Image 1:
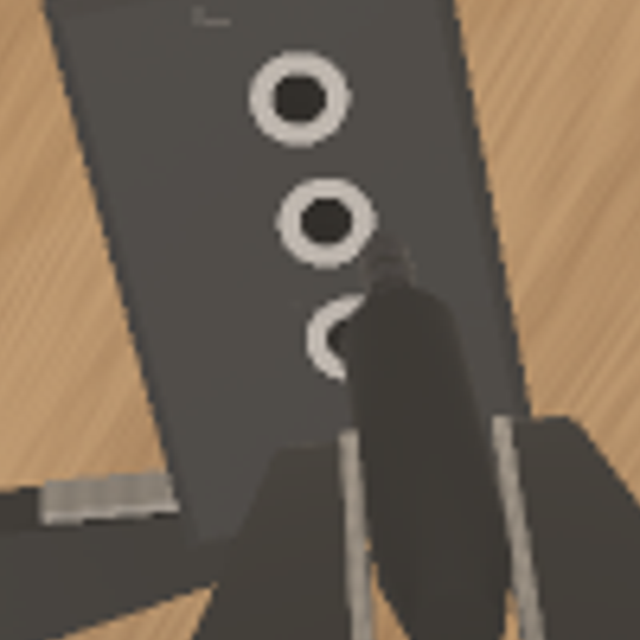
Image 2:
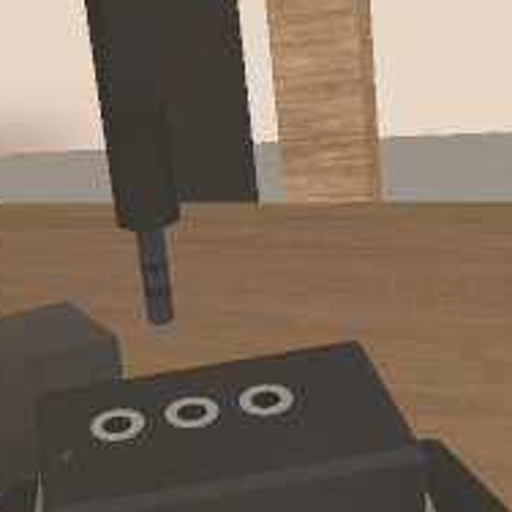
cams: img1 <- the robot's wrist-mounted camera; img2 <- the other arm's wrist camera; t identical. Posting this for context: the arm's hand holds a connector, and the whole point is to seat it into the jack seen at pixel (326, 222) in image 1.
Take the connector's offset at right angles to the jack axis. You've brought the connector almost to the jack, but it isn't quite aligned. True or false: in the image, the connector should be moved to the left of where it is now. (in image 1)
True
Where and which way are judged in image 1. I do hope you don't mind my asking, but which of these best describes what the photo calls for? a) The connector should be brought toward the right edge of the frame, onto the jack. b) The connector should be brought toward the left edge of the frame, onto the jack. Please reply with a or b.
b
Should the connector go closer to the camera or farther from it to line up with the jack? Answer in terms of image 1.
Farther
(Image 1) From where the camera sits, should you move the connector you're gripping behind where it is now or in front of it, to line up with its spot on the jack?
Behind
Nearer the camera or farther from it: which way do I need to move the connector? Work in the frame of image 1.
Farther from it.
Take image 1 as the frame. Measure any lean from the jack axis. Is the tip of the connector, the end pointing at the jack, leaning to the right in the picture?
No
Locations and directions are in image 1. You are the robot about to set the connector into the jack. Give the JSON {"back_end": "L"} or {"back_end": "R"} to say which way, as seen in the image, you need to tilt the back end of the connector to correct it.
{"back_end": "L"}
